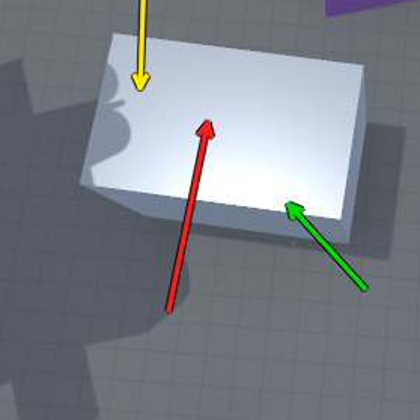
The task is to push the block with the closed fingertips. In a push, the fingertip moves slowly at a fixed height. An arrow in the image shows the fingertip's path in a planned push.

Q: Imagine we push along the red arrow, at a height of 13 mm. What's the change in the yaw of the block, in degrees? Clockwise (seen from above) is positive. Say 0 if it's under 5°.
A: 48
